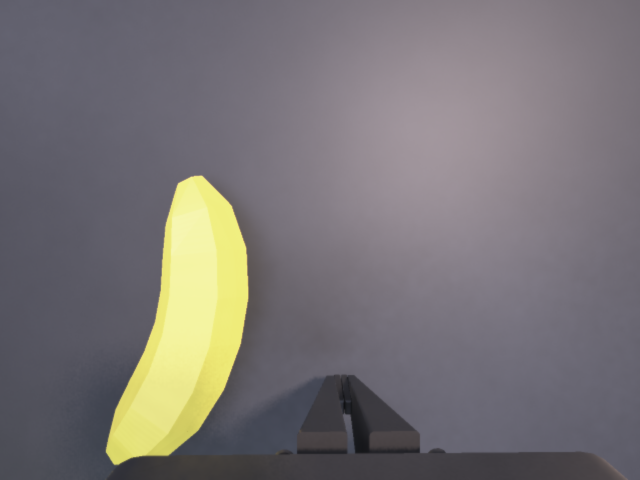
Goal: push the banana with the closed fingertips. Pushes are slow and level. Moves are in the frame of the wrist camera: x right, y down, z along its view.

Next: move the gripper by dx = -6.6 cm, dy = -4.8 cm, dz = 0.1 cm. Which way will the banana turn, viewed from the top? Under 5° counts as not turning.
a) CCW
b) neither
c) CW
a

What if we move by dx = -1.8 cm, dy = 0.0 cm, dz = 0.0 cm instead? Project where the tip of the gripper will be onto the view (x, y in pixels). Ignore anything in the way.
(296, 380)
